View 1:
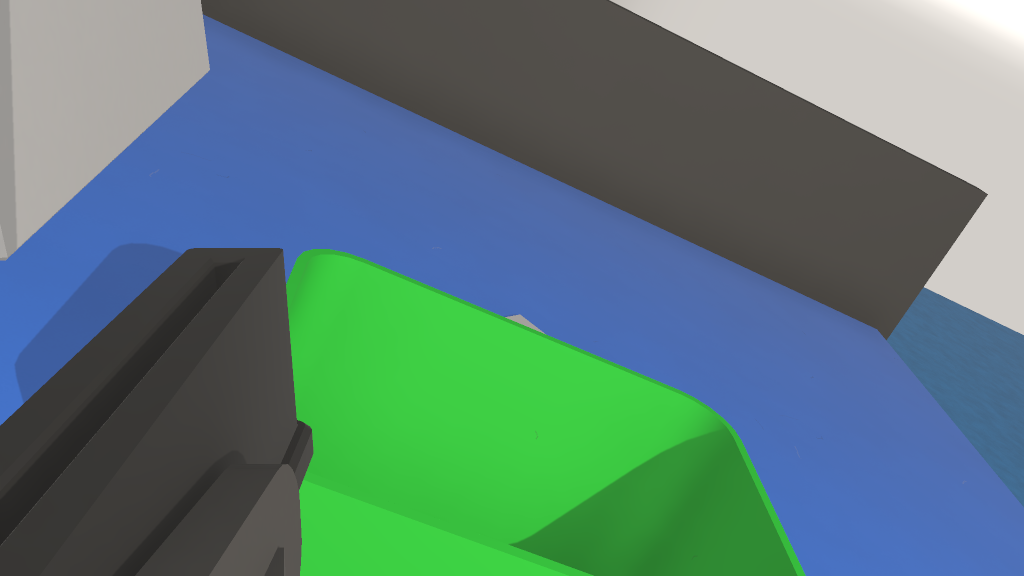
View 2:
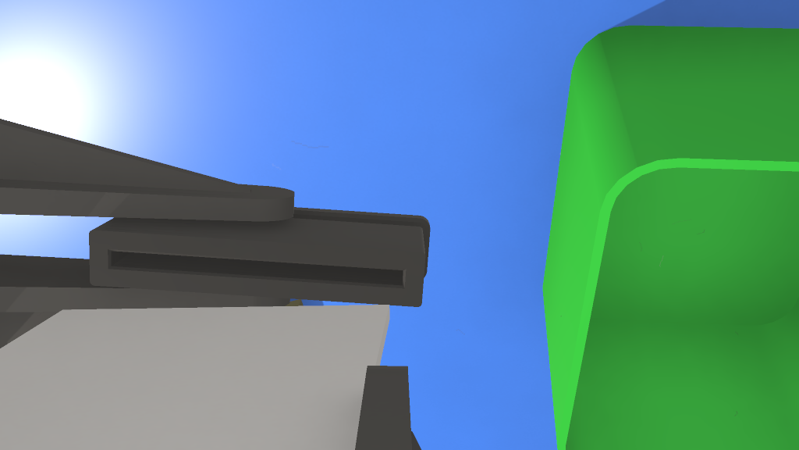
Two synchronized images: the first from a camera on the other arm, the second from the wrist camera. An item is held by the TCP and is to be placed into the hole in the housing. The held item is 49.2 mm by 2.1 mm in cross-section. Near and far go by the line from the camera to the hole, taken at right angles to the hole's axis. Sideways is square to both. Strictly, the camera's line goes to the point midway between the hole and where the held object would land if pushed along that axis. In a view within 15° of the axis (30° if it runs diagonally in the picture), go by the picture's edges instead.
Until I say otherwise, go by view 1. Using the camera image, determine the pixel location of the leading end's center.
(128, 135)

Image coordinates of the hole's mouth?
(136, 359)

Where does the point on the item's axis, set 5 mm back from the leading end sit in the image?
(115, 60)

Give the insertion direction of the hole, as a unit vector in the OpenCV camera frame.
[0.00, 0.94, 0.33]

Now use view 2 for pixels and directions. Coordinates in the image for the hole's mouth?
(256, 268)

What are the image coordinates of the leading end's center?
(224, 313)

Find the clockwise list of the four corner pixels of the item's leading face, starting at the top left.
(63, 309), (389, 304), (389, 317), (65, 322)

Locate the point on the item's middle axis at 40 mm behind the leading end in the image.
(111, 439)

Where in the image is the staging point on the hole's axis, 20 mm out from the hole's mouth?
(231, 306)

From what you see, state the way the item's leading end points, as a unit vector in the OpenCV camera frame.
[0.05, -0.19, 0.98]

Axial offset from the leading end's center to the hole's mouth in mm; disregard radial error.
17.1 mm

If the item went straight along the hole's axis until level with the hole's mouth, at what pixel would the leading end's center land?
(247, 280)

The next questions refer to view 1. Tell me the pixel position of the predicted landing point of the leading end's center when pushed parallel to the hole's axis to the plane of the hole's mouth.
(158, 367)

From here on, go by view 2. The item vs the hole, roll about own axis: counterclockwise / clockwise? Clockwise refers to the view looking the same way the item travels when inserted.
Counterclockwise

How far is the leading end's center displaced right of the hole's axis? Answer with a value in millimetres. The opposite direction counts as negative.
-1.6

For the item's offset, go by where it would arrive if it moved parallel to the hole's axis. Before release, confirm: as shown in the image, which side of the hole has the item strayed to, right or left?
Left

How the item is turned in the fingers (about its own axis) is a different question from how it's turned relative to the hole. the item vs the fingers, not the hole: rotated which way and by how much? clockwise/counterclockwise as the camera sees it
counterclockwise, 3°

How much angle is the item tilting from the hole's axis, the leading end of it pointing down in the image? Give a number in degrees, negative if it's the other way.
1

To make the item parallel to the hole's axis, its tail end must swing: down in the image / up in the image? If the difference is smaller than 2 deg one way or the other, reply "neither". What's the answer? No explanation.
neither

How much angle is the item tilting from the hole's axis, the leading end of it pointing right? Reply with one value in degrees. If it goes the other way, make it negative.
3

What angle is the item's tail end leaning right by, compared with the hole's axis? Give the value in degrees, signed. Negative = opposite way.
-3

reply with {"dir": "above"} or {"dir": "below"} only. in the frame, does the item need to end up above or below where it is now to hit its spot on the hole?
{"dir": "above"}

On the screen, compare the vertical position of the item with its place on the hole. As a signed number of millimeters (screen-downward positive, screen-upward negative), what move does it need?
-2.1 mm
